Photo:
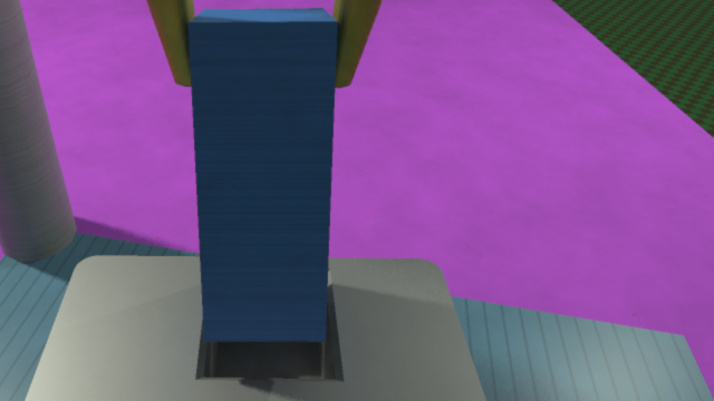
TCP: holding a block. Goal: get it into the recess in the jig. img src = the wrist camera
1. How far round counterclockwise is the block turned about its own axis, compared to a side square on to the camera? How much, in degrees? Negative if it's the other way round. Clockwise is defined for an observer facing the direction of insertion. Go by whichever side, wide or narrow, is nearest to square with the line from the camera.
0
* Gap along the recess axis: 6 mm
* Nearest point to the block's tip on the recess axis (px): [269, 305]
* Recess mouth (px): [269, 318]
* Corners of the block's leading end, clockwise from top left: [214, 275], [315, 275], [325, 342], [204, 341]
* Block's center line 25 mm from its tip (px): [264, 231]
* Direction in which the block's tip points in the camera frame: [0.01, 0.94, 0.33]

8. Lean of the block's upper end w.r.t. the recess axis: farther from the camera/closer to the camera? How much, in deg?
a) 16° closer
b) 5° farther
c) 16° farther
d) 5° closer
c

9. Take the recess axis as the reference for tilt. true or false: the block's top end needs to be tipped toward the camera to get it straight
true
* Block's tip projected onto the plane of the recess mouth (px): [264, 318]

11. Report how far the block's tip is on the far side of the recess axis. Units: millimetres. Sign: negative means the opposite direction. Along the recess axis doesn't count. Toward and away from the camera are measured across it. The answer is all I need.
0

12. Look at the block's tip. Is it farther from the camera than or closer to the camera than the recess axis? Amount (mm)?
0 mm
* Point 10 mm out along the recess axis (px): [269, 297]
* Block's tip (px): [264, 305]
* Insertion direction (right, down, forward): [0.01, 0.81, 0.58]
